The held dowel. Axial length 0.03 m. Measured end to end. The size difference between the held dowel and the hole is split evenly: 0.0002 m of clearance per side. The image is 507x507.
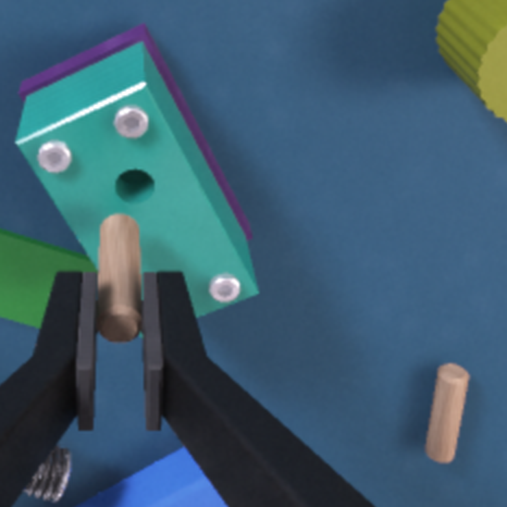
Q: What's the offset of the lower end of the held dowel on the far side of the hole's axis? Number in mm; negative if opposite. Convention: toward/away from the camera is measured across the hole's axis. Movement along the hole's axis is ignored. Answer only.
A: 6.6
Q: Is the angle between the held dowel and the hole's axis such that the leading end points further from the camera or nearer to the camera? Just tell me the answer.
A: further
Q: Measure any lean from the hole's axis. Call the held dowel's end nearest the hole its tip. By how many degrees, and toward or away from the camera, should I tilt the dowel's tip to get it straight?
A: 2.6 degrees, toward the camera.
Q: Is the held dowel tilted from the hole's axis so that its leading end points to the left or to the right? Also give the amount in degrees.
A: left, 0.2°
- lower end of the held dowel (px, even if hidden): (119, 228)
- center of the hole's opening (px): (134, 186)
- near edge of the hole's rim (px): (134, 169)
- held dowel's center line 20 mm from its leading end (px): (119, 290)
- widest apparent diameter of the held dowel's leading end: 29 px
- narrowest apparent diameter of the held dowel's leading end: 24 px
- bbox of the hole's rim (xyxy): [114, 169, 154, 203]
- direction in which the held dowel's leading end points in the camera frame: [0.00, -0.42, 0.91]
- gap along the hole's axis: 4.5 mm
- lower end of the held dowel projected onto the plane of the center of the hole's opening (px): (119, 215)
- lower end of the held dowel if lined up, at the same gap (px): (135, 198)
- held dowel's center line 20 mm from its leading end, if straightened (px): (119, 294)
